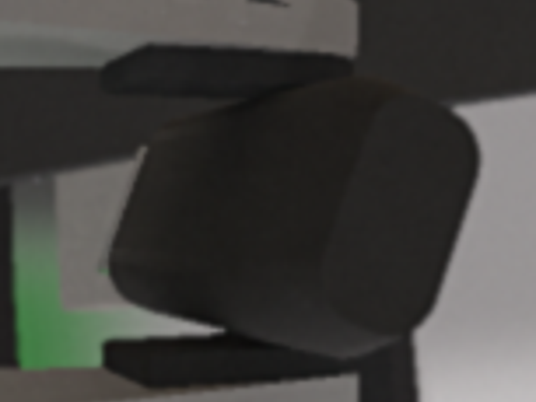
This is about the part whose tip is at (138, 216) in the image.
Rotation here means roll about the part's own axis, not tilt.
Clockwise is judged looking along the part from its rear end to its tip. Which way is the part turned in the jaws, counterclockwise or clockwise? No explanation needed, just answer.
clockwise

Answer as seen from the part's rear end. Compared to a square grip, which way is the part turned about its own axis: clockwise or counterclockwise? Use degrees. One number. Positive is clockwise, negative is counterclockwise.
22
